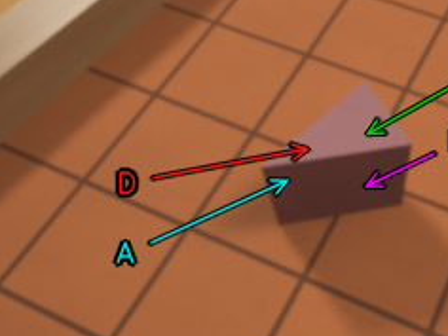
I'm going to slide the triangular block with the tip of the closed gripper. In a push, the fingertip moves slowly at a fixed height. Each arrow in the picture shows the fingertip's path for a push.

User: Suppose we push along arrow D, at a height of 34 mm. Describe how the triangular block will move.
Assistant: It slides, and turns counterclockwise by about 20° (seen from above).
